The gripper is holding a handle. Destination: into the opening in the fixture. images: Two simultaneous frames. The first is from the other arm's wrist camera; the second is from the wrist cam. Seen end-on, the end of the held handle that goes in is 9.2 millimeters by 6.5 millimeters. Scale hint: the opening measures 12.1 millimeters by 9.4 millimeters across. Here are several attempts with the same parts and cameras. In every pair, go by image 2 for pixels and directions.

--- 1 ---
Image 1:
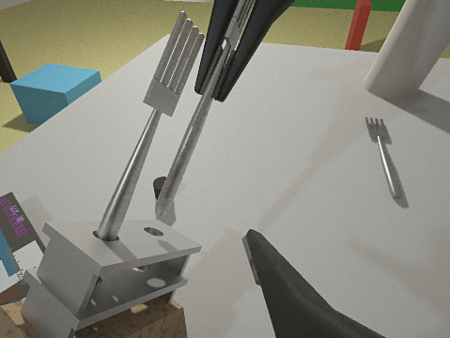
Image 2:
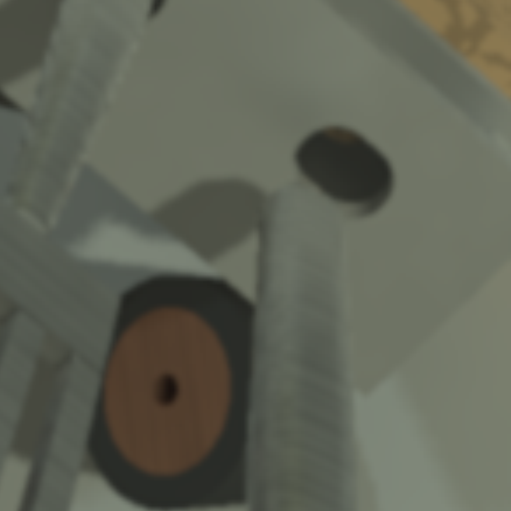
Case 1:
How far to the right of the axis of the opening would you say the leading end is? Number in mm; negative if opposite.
-4
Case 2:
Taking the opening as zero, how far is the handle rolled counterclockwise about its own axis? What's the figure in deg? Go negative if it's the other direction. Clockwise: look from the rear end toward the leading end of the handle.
15
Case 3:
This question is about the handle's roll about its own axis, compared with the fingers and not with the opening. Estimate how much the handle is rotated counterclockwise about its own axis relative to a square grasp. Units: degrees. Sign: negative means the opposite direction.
0
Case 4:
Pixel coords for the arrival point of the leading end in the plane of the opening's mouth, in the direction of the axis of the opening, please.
[304, 159]

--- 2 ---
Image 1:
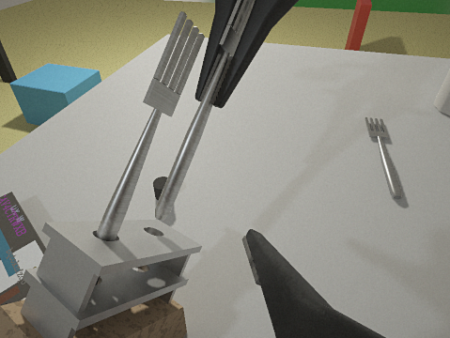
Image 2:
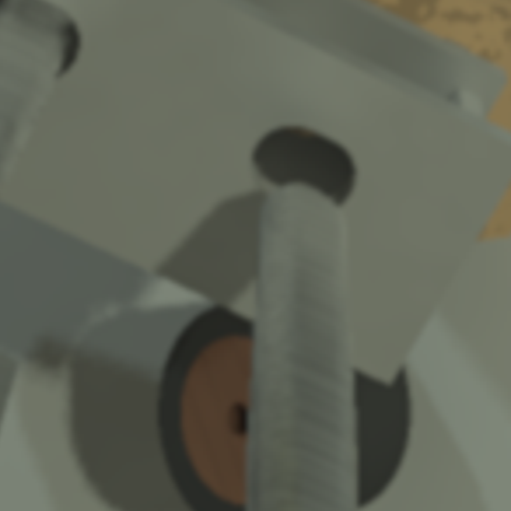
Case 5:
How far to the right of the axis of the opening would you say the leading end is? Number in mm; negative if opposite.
0
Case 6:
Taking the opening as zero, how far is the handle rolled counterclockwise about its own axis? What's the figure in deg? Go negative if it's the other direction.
0
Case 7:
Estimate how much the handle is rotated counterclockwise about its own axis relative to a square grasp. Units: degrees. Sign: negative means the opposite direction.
0
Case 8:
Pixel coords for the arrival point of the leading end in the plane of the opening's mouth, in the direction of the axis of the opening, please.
[303, 170]

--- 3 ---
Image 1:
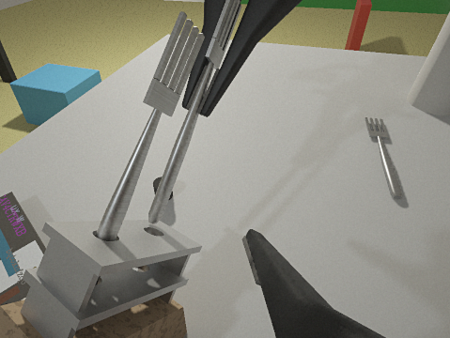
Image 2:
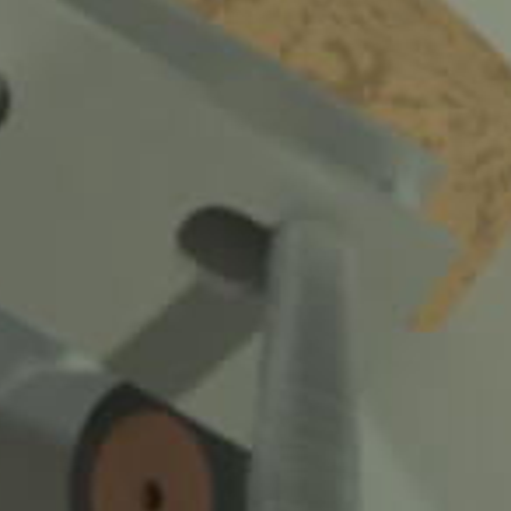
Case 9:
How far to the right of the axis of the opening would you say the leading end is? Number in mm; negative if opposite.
9
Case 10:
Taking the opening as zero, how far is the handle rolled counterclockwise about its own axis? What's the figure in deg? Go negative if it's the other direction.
9
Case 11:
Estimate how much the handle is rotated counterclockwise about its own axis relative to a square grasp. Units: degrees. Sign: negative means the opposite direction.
5
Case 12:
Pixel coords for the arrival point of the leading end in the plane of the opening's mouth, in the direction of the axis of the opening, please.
[313, 231]

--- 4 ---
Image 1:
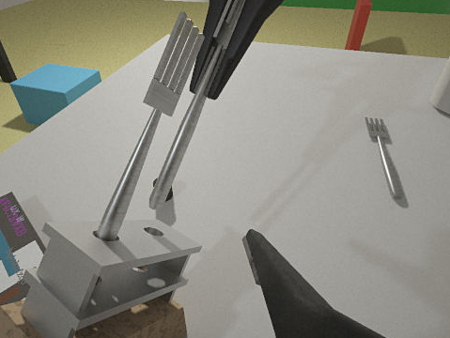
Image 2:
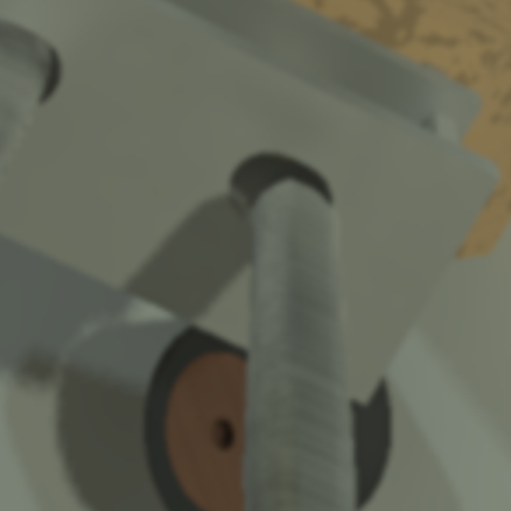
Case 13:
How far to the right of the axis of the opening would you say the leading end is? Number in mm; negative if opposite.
2
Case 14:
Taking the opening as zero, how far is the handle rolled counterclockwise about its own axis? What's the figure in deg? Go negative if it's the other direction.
0
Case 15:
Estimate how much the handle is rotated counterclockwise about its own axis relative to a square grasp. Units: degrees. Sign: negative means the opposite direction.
0
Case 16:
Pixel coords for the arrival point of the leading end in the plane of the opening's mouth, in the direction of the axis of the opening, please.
[296, 155]

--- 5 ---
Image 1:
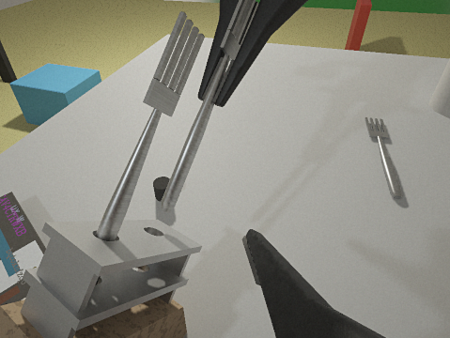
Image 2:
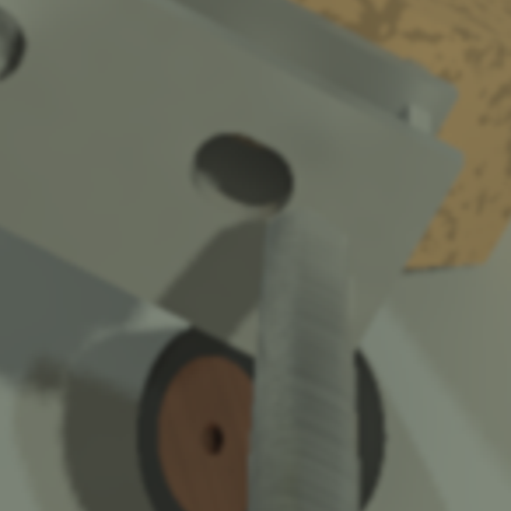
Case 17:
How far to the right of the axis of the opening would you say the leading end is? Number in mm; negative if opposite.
8
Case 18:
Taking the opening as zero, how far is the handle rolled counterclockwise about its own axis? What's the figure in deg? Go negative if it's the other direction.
0
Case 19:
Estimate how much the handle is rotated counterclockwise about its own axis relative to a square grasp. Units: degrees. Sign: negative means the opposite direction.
0
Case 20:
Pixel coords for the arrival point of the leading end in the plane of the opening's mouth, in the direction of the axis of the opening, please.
[312, 186]
